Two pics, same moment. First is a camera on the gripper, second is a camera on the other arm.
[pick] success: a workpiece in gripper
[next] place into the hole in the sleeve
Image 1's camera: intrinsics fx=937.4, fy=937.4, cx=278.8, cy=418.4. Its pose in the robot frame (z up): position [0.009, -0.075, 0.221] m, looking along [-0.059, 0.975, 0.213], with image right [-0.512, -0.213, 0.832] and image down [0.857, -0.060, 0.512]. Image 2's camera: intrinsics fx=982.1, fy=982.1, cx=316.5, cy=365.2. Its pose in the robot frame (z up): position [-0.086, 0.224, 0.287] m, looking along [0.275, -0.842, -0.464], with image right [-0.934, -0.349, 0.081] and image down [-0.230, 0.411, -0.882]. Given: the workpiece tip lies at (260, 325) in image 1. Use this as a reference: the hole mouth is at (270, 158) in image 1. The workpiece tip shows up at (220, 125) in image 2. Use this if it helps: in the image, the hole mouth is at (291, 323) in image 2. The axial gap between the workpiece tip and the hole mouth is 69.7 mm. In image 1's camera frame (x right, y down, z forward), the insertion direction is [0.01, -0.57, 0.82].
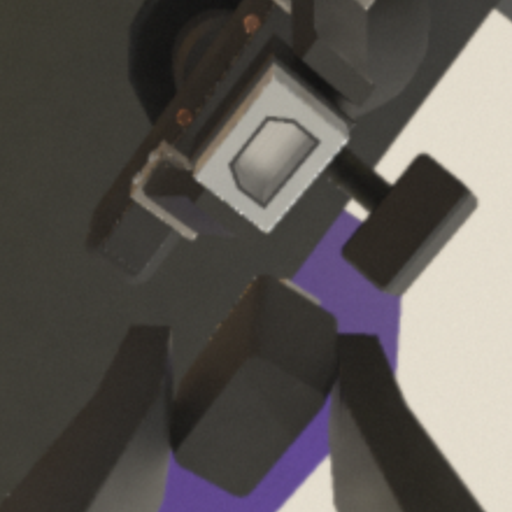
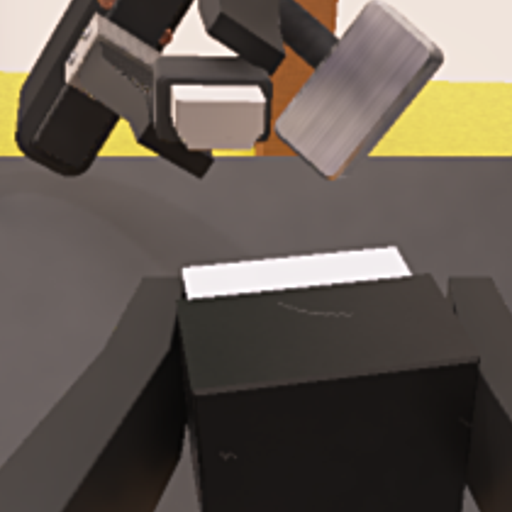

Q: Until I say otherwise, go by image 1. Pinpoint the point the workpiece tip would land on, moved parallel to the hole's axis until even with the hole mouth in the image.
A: (269, 160)
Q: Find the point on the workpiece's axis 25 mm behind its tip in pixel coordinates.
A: (249, 420)
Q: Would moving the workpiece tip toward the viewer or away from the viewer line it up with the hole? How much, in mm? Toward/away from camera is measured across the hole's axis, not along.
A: toward, 0.5 mm
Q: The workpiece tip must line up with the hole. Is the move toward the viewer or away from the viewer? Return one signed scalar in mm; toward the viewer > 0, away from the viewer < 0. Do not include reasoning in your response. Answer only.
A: +0.5
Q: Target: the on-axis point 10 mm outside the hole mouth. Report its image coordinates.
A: (269, 175)
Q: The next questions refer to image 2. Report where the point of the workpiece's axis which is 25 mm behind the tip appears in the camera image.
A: (205, 85)
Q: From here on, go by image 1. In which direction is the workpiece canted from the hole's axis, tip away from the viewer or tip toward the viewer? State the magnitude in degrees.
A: away, 1 deg
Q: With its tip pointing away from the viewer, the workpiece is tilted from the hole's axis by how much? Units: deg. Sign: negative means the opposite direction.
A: +1
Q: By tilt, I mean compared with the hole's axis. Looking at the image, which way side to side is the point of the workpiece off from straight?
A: Right
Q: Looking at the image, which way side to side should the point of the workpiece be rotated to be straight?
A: Left
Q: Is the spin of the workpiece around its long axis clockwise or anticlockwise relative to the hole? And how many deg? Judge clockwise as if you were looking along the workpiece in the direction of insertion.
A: anticlockwise, 5 deg
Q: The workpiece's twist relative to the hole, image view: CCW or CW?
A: CCW
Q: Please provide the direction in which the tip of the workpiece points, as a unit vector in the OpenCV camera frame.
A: [0.04, -0.55, 0.84]
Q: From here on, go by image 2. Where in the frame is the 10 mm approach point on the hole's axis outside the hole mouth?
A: (278, 285)
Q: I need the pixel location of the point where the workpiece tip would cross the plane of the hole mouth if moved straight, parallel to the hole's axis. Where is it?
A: (287, 322)
